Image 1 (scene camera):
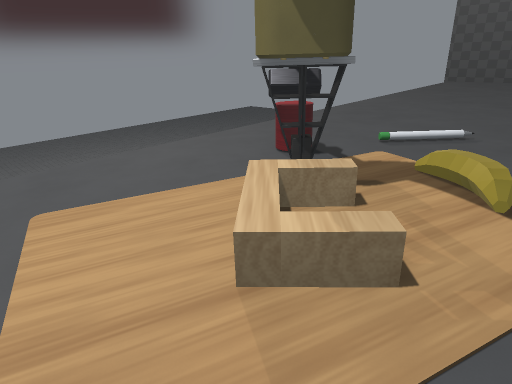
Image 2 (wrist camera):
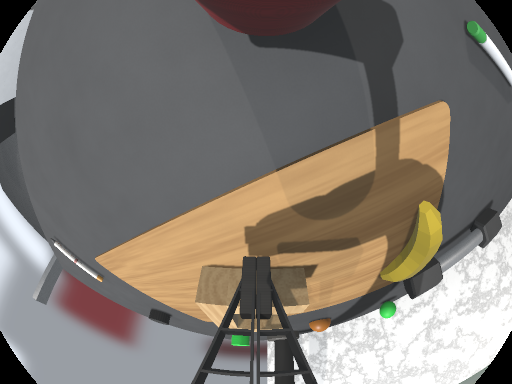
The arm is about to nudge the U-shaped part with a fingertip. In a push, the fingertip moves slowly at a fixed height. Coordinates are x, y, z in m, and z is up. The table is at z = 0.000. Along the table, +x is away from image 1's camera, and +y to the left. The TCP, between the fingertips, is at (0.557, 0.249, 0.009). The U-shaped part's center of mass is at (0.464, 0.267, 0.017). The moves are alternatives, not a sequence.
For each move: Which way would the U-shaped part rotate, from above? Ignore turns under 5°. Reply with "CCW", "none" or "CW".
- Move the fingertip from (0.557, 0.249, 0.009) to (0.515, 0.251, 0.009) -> none
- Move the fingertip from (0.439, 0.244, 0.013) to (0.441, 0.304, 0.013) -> CW
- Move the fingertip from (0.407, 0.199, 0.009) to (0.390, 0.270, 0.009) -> CW
